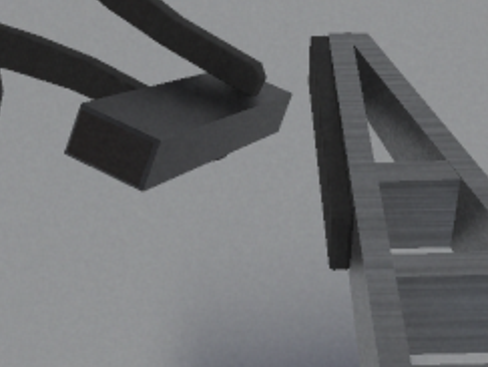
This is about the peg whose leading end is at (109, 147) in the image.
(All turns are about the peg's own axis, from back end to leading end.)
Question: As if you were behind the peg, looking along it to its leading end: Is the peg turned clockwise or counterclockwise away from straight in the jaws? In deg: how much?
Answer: 7° clockwise
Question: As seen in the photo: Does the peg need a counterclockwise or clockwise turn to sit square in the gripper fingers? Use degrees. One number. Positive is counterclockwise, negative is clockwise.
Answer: -7
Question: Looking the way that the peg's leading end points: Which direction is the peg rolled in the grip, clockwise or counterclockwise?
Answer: clockwise
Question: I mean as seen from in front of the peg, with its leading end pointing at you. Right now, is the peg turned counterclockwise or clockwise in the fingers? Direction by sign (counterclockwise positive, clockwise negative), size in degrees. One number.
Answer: 7
